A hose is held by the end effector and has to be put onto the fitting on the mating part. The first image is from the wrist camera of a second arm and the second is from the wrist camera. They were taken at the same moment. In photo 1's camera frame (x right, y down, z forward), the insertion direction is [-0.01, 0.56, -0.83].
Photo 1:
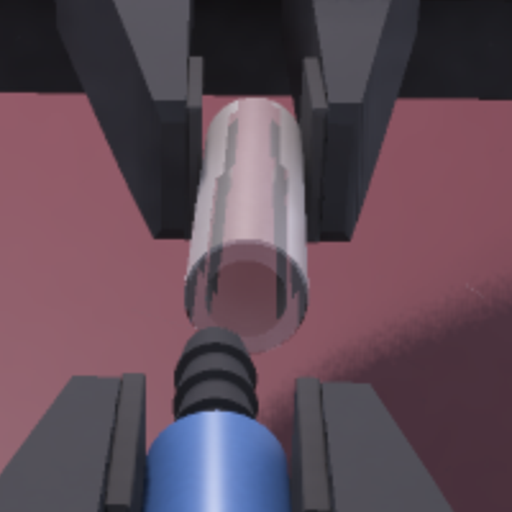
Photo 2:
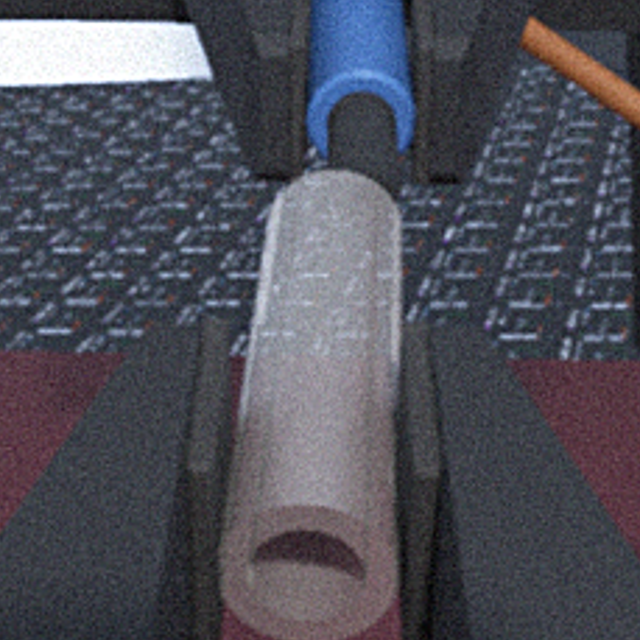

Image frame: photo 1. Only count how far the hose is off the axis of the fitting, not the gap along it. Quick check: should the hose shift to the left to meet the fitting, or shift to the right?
It should shift to the left.
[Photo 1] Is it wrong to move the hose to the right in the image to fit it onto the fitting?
Yes
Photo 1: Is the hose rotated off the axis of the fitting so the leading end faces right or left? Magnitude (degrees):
Left, 2 degrees
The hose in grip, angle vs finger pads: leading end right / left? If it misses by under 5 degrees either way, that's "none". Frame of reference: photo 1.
none
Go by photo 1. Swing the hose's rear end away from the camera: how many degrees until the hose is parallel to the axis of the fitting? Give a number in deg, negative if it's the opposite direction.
-3
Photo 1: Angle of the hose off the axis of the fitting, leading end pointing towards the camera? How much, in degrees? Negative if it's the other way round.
+3
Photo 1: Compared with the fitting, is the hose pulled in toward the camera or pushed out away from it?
Pulled in
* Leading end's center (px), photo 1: (246, 299)
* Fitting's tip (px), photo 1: (215, 355)
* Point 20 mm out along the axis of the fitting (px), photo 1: (214, 260)
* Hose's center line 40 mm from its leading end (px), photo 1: (252, 162)
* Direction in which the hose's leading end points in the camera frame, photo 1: [-0.06, 0.51, -0.86]
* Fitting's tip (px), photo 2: (365, 200)
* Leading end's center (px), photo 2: (334, 228)
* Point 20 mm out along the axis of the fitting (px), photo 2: (370, 303)
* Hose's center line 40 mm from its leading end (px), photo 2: (311, 513)
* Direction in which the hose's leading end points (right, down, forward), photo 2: [0.07, -0.55, 0.83]
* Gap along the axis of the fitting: 0.0086 m
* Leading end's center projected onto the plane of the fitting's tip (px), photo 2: (334, 187)
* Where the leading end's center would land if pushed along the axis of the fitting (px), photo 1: (248, 342)
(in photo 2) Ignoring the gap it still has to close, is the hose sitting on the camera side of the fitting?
Yes
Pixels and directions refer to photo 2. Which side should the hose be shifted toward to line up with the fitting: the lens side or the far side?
the far side
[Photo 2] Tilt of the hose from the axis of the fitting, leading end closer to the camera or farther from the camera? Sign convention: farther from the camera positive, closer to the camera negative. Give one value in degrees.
-3
